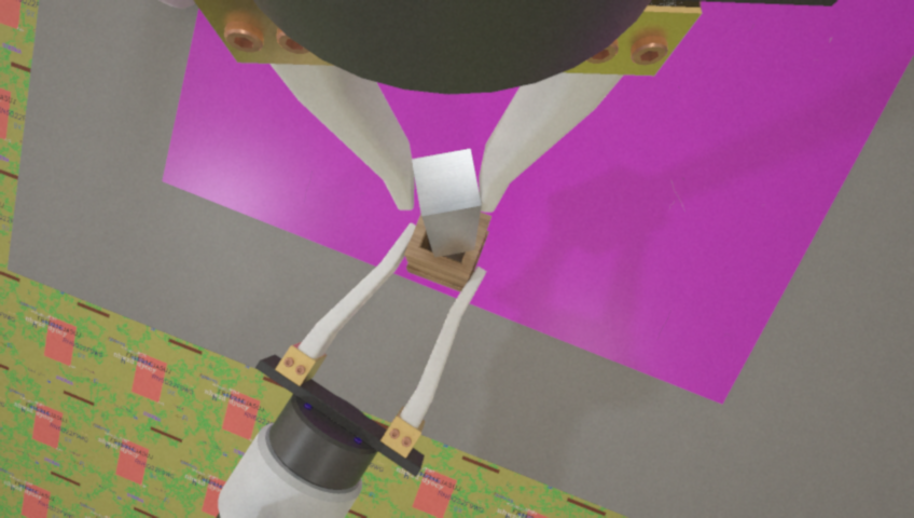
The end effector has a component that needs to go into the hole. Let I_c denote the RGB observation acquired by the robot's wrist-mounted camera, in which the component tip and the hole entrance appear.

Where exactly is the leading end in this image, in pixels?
(450, 234)
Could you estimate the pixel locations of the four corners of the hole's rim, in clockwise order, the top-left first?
(436, 207), (476, 222), (461, 262), (420, 246)
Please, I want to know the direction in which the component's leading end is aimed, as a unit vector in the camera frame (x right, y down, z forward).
[0.00, 0.18, 0.98]
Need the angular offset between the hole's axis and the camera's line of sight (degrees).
15
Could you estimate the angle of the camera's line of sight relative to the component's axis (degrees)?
13
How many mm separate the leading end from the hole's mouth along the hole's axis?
Unclear when looking along the axis: probably 0 to 13 mm. A side view would settle it.
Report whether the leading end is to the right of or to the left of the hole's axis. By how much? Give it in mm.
1.2 mm right
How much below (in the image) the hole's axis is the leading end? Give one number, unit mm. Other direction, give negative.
1.7
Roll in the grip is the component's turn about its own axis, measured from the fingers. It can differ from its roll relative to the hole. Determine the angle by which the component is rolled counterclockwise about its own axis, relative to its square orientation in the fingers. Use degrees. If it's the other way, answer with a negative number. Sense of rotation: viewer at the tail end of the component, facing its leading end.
11
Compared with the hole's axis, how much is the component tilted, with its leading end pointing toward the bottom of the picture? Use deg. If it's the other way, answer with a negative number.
-2
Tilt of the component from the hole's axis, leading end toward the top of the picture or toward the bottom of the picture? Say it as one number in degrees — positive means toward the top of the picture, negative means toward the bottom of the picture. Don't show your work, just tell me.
2
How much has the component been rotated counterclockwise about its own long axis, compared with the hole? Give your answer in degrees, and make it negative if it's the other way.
31
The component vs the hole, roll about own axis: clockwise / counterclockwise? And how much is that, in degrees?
31° counterclockwise
